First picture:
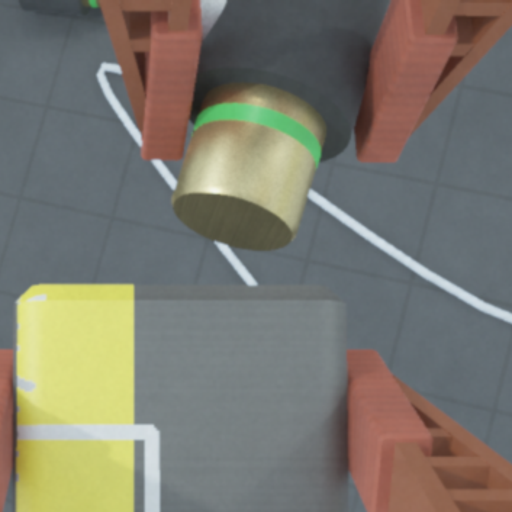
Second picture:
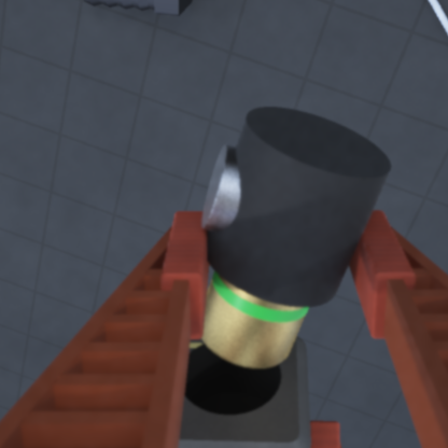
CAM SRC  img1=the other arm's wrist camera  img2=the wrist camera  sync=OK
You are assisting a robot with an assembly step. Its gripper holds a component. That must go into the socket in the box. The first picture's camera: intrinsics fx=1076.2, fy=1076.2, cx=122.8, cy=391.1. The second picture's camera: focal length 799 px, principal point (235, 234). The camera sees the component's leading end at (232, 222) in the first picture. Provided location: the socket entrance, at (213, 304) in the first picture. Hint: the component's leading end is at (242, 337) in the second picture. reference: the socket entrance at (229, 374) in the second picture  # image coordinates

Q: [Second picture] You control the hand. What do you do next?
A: Swing the component's rear end 18° to the left and 9° toward the viewer, pivoting on its leading end. Shift the component 2.8 mm to the left and 1.4 mm away from the viewer. Then guide it straight in.
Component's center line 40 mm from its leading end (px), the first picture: (299, 3)
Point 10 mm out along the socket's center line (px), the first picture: (213, 240)
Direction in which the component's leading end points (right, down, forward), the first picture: [-0.30, 0.93, -0.22]
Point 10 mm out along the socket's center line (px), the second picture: (229, 341)
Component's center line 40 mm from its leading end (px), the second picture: (308, 168)
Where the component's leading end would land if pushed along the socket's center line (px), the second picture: (242, 379)
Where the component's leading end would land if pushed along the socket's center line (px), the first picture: (232, 303)
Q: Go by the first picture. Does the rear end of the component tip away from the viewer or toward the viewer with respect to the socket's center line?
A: Away
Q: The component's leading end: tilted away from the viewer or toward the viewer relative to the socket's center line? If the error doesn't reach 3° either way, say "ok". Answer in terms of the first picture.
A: Toward
